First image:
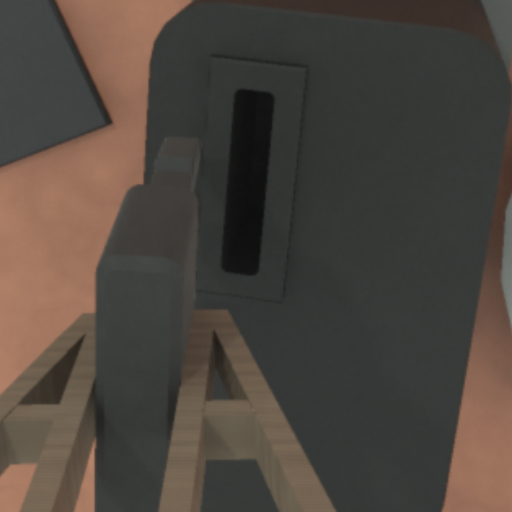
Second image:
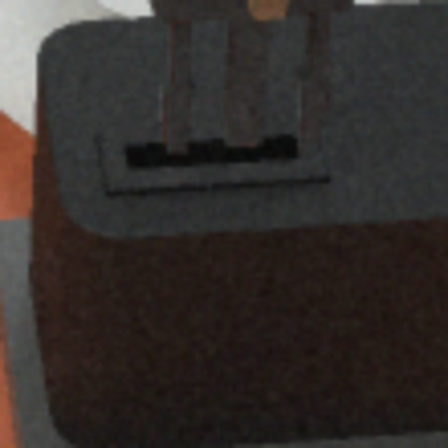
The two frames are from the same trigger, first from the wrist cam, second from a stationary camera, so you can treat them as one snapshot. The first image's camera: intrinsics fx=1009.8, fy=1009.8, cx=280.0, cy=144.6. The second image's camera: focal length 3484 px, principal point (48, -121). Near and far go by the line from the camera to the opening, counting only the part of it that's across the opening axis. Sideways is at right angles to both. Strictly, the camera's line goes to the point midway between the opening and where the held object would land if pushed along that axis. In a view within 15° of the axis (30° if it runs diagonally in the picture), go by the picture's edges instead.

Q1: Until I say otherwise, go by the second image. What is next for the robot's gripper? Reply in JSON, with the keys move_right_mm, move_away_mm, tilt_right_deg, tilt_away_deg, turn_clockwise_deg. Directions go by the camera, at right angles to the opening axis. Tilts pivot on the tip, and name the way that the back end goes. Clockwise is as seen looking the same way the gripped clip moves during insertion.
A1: {"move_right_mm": -4.4, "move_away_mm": 6.3, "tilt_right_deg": 1, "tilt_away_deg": -8, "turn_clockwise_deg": 2}

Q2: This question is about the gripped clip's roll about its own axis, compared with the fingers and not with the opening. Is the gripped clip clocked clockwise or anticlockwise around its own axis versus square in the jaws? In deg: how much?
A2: Clockwise, 4.9 deg
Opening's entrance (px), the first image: (246, 185)
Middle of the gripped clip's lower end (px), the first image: (180, 223)
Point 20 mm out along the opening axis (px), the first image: (219, 241)
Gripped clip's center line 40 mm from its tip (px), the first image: (140, 392)
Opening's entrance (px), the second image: (212, 152)
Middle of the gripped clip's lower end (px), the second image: (241, 139)
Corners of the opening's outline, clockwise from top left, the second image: (123, 144), (295, 134), (301, 159), (127, 170)
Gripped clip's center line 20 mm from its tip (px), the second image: (249, 31)
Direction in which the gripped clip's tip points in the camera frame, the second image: [-0.03, 0.84, 0.54]
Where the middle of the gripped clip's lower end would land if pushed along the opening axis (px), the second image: (237, 183)
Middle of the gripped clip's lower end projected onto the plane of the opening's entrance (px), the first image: (195, 198)

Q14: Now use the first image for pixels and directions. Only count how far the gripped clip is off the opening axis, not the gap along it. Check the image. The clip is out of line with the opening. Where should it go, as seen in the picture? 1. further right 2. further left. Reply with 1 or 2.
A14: 1

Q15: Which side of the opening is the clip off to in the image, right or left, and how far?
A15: Left, 5.4 mm
